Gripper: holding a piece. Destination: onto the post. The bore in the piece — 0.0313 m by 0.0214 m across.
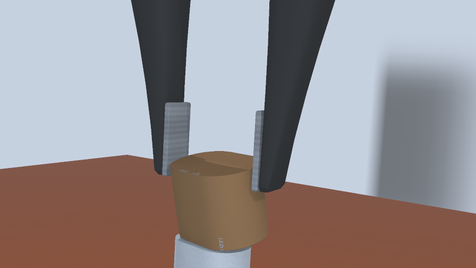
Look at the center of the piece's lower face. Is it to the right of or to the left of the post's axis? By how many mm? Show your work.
Bottom at (223, 232), post at (212, 241)
Gap along the axis ≈ 2.8 mm
Pushed straight on, it lands at (222, 239)
Its miss has a component of 10.0 px to the right
Scale that way ≈ 2.74 px/mm
Offset = 10.0 / 2.74 = 3.6 mm
Answer: 3.6 mm right
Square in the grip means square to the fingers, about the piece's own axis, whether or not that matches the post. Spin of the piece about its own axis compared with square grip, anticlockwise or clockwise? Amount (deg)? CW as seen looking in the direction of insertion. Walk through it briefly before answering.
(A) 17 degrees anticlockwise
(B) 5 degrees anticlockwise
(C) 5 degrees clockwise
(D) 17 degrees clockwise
Across its bottom, its midline runs from (195, 244) to (248, 221)
Square in the fingers, that would run from (203, 246) to (241, 219)
So it's rolled about 17° clockwise
Answer: D
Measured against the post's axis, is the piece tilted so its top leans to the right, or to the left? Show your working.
Bottom at (223, 232)
20 mm back along its center line: (216, 180)
If it were straight, that would be at (226, 178)
The difference has a component of 9.0 px to the left
At about 2.77 px/mm, that's 9.0 / 2.77 = 3.2 mm
Its top leans asin(3.2 / 20) = 9° that way, so its bottom points to the right
Answer: left
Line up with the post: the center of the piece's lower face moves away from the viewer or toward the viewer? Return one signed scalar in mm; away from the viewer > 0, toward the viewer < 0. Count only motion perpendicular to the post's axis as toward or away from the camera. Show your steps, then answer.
Bottom at (223, 232), post at (212, 241)
Gap along the axis ≈ 2.8 mm
Pushed straight on, it lands at (222, 239)
Its miss has a component of 1.7 px away from the viewer
Scale that way ≈ 0.77 px/mm
Offset = 1.7 / 0.77 = 2.2 mm
Answer: -2.2
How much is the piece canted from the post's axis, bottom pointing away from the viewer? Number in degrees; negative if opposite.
7
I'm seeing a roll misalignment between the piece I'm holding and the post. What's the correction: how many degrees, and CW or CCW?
4° CCW
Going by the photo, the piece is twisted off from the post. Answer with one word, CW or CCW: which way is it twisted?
CW
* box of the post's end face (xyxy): [175, 230, 250, 253]
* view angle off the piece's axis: 68 degrees
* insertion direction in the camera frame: [-0.06, 0.99, 0.10]
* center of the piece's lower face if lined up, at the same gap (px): (213, 233)
